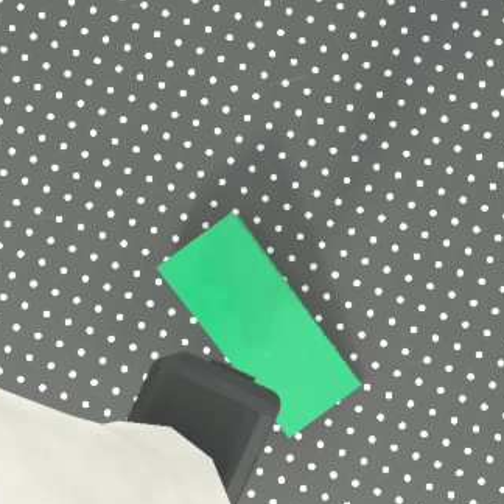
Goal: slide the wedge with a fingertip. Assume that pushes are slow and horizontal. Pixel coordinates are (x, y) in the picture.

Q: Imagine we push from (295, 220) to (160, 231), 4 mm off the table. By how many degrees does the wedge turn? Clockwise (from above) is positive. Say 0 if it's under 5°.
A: -37

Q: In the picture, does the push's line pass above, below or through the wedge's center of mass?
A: Above it
